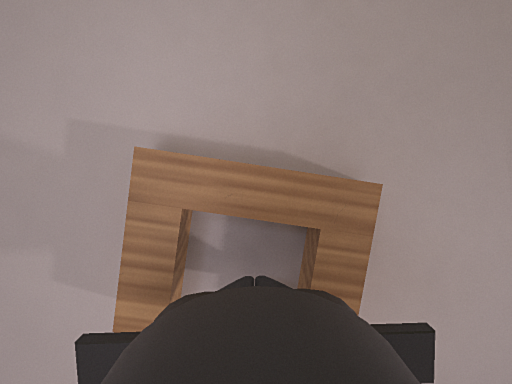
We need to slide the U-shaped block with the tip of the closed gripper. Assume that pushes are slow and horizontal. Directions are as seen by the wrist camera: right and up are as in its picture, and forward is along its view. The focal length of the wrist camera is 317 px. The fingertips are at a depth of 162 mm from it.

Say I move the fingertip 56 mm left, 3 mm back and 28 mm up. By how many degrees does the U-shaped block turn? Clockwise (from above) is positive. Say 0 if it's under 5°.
18
